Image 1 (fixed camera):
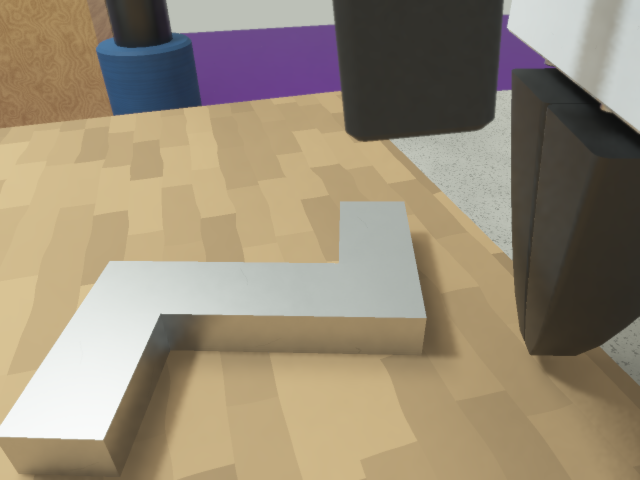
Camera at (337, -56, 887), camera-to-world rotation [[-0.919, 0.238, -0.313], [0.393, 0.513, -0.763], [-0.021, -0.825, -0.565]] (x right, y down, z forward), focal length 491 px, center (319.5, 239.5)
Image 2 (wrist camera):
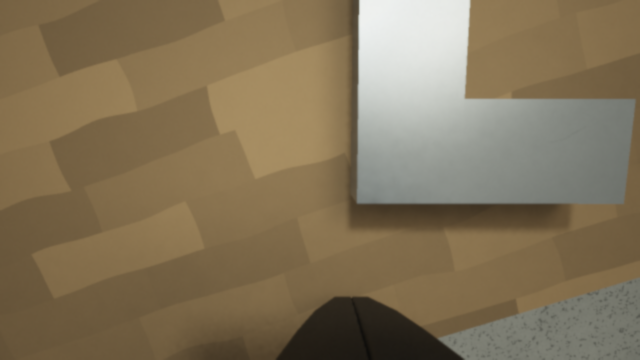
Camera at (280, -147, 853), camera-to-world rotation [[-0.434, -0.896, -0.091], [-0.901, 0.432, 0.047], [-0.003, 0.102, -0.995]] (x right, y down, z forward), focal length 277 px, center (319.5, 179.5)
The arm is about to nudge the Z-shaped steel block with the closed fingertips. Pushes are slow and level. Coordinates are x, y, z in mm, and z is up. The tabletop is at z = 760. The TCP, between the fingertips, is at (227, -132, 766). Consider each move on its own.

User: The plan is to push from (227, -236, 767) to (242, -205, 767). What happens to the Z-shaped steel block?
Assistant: It slides, and turns clockwise by about 10° (seen from above).

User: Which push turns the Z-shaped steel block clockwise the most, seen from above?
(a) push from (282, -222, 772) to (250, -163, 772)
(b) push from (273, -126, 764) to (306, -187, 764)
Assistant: (a)

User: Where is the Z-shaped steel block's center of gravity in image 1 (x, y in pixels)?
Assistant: (257, 305)

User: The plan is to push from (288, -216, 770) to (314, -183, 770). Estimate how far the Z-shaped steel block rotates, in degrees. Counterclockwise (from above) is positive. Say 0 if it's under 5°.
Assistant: 0

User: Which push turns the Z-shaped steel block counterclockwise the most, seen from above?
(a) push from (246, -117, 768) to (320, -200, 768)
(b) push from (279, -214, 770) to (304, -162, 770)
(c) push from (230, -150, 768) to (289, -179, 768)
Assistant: (a)

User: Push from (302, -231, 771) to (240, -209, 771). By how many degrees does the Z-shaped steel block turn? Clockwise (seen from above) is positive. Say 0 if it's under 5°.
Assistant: 14
